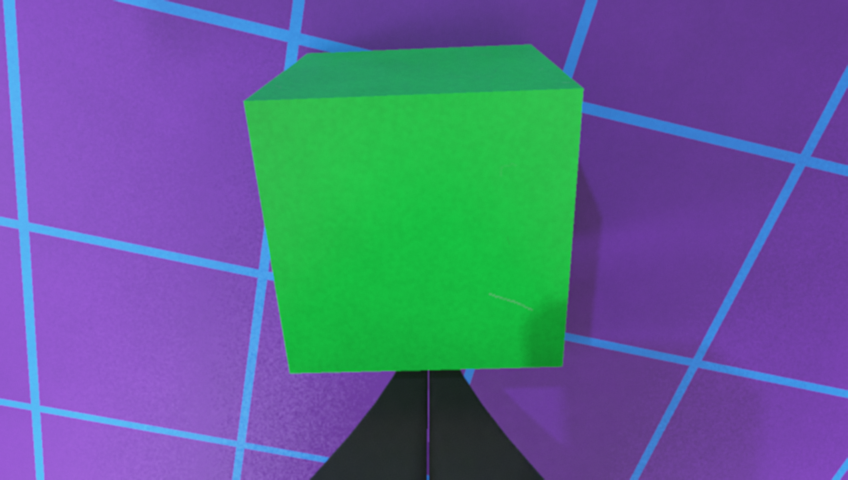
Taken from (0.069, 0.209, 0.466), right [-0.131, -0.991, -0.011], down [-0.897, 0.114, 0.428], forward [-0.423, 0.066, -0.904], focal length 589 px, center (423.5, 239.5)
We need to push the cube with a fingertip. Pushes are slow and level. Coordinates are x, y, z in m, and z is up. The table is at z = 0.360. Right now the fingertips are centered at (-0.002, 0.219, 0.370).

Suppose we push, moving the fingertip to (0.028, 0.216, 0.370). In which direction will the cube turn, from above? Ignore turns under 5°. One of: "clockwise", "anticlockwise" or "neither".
neither
